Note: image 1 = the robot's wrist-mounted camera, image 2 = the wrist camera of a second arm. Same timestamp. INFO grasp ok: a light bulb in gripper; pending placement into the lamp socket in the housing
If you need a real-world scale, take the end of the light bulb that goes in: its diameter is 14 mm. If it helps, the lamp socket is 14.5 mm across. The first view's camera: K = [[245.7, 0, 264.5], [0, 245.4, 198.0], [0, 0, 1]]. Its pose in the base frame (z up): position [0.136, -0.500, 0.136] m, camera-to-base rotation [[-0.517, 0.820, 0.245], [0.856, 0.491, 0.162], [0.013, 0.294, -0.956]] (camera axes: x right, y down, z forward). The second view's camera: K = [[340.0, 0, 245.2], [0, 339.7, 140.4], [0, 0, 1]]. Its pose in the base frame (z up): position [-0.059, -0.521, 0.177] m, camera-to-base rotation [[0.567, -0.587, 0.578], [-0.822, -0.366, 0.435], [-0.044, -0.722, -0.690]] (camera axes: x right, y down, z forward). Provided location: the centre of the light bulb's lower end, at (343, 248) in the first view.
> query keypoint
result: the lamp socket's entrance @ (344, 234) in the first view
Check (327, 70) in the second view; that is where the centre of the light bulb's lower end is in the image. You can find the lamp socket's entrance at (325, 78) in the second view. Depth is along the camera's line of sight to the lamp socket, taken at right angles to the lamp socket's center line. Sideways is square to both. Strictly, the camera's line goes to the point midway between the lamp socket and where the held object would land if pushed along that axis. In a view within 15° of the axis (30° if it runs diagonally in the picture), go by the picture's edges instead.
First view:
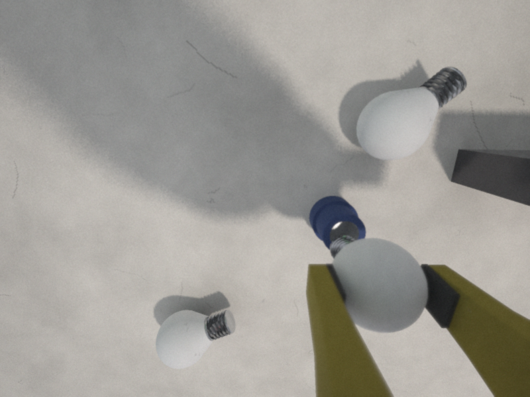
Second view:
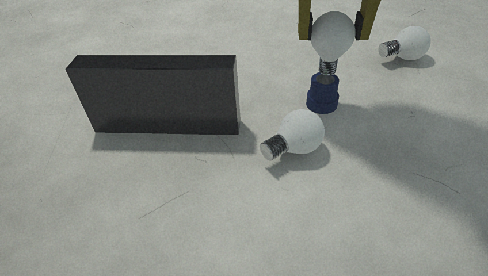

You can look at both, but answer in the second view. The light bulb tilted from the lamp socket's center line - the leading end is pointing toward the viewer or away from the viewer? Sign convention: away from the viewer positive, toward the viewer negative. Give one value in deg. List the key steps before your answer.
If it were straight, the light bulb would be seen about 58° from end-on
It's seen about 52° from end-on
Its tail end leans 58 - 52 = 6° toward the viewer, so its leading end points away from the viewer
Answer: 6
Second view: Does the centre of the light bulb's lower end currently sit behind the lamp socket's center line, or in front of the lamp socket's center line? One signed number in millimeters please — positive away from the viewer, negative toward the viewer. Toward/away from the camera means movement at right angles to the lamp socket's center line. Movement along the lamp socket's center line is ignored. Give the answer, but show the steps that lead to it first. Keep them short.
The second view: leading end at (327, 70), lamp socket at (325, 78)
The first view: leading end at (343, 248), lamp socket at (344, 234)
Let g be the gap along the axis, d the offset away from the second view's camera, and s the offset to the right in the second view
s ≈ 0.6 mm
In the second view it looks 6.6 mm out along the axis: 0.84 g + 0.55 d = 6.6
In the first view it looks -4.1 mm across the axis (right is positive): -0.74 d - 0.67 s = -4.1
Solving: g = 4.6 mm, d = 5.0 mm
Answer: 5.0
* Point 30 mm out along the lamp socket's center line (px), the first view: (369, 269)
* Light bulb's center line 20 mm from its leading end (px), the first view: (360, 267)
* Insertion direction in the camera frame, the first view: [-0.01, -0.29, 0.96]
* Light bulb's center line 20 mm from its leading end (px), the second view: (330, 49)
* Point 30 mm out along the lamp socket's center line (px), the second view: (330, 43)
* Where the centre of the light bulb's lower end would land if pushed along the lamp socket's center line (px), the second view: (326, 75)
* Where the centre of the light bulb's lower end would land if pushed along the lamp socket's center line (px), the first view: (340, 243)
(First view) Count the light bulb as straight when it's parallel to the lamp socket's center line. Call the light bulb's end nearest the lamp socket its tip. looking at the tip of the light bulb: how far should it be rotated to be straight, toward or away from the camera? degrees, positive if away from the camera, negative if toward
-5°
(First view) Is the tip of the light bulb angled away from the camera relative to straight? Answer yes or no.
yes
